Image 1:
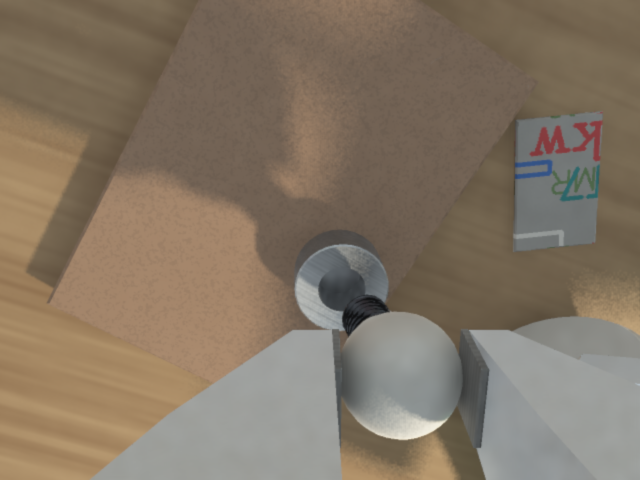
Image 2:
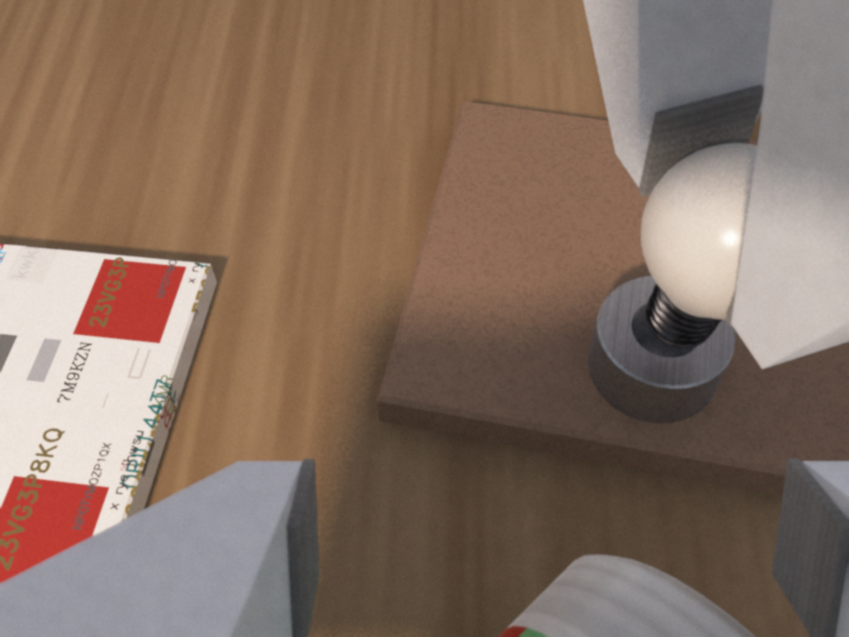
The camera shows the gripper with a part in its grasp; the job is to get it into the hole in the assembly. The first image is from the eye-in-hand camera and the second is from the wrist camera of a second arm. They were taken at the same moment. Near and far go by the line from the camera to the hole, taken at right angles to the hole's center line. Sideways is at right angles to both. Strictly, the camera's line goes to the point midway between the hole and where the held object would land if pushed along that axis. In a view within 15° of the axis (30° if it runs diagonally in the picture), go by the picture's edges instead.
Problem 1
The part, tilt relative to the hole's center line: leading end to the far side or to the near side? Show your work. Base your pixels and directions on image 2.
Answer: Leading end at [679, 317]
30 mm back along its center line: [738, 219]
If it were straight, that would be at [723, 196]
The difference has a component of 16.4 px to the near side
At about 5.28 px/mm, that's 16.4 / 5.28 = 3.1 mm
Its rear end leans asin(3.1 / 30) = 6° that way, so its leading end points to the far side
=> Far side
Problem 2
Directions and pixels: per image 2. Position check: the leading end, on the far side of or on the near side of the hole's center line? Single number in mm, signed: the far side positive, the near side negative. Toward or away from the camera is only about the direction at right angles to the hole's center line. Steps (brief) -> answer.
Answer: Image 2: leading end at [679, 317], hole at [666, 328]
Image 1: leading end at [364, 316], hole at [341, 289]
Let g be the gap along the axis, d the offset away from image 2's camera, and s the offset to the right in image 2
s ≈ 1.4 mm
In image 2 it looks 2.3 mm out along the axis: 0.59 g + 0.81 d - 0.01 s = 2.3
In image 1 it looks 7.4 mm out along the axis: 0.4 g - 0.74 d - 0.54 s = 7.4
Solving: g = 10.9 mm, d = -5.1 mm
=> -5.1
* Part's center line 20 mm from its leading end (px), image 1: [389, 357]
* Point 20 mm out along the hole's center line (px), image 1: [349, 324]
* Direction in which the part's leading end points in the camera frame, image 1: [-0.19, -0.31, 0.93]
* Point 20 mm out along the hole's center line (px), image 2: [690, 259]
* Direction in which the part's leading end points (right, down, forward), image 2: [-0.03, 0.46, 0.89]
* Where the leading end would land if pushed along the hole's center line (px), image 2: [666, 352]
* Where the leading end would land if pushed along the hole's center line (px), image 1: [359, 297]
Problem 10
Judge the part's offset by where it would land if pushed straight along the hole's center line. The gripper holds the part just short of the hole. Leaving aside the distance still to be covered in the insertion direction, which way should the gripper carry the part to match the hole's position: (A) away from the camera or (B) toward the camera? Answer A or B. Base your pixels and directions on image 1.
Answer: B
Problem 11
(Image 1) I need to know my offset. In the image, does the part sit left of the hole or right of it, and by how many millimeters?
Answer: Right of it, 4.0 mm
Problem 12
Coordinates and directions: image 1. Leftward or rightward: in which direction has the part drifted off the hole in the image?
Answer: Rightward
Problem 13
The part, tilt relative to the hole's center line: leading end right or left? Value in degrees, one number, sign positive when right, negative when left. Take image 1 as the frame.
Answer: -8
